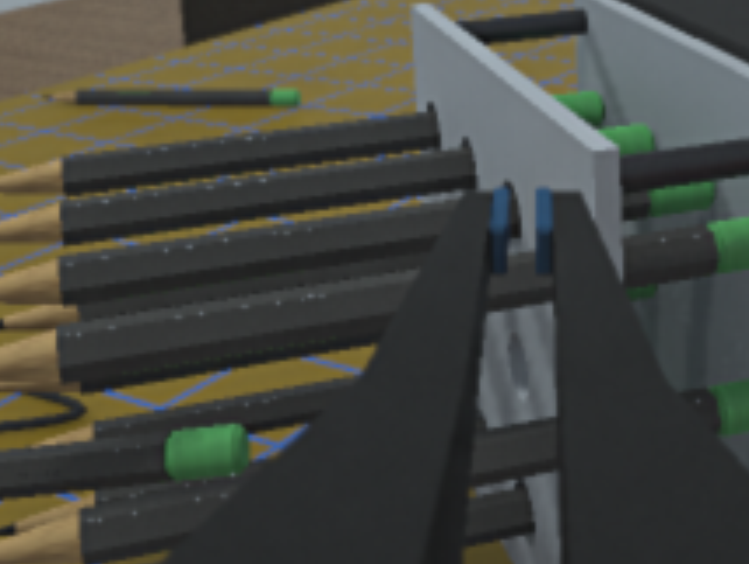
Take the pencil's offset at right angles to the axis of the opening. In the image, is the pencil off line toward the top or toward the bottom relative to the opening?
Toward the bottom

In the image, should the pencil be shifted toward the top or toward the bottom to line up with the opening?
Toward the top

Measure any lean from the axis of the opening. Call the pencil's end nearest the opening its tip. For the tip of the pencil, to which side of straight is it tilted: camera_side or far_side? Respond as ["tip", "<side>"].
["tip", "camera_side"]

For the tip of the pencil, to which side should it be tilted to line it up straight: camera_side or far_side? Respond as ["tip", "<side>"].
["tip", "far_side"]

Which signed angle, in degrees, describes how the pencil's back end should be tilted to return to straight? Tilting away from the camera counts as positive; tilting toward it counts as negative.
-21°

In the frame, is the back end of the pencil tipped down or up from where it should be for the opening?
up

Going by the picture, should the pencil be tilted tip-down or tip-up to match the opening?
tip-up
